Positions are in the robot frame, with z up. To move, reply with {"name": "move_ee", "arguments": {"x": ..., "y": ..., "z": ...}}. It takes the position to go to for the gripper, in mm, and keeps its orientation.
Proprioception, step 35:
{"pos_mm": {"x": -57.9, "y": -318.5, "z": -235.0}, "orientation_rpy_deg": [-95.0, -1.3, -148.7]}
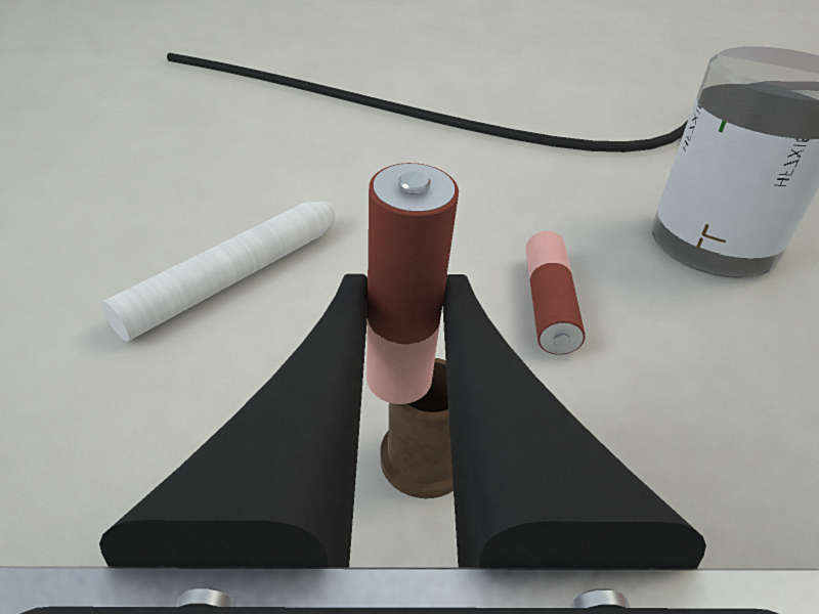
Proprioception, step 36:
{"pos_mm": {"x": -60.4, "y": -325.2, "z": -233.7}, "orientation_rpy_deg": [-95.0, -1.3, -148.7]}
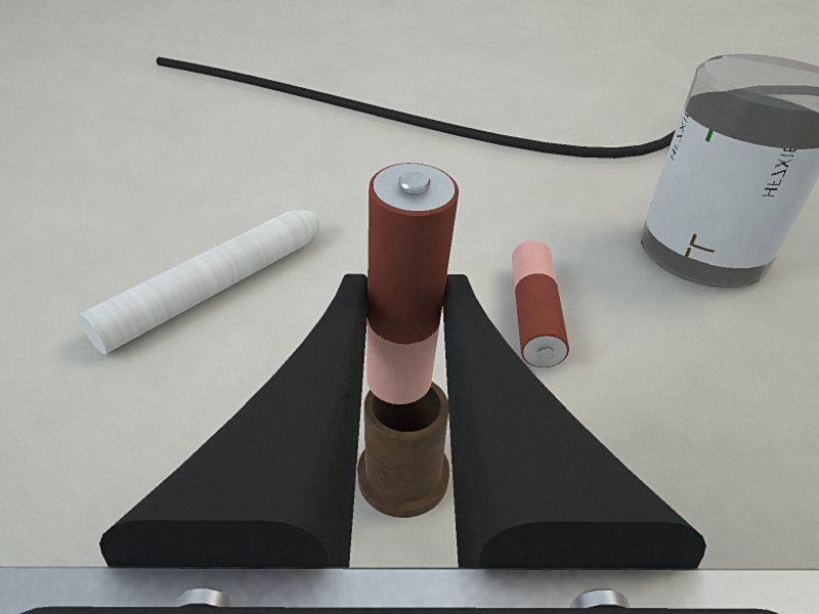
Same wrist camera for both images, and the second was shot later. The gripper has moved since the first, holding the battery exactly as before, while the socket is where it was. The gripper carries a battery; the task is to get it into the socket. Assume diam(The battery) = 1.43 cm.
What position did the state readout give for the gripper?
{"x": -60.4, "y": -325.2, "z": -233.7}
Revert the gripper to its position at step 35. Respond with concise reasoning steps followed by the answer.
Now at {"x": -60.4, "y": -325.2, "z": -233.7}
Move by {"x": 2.5, "y": 6.7, "z": -1.3}
x: -60.4 + 2.5 = -57.9
y: -325.2 + 6.7 = -318.5
z: -233.7 - 1.3 = -235.0
=> {"name": "move_ee", "arguments": {"x": -57.9, "y": -318.5, "z": -235.0}}
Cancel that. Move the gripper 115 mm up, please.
{"name": "move_ee", "arguments": {"x": -60.4, "y": -325.2, "z": -118.7}}
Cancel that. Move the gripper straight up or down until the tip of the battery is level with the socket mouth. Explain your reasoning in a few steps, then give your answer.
Now at {"x": -60.4, "y": -325.2, "z": -233.7}
Move by {"x": 0.0, "y": 0.0, "z": -7.5}
x: -60.4 + 0.0 = -60.4
y: -325.2 + 0.0 = -325.2
z: -233.7 - 7.5 = -241.2
=> {"name": "move_ee", "arguments": {"x": -60.4, "y": -325.2, "z": -241.2}}
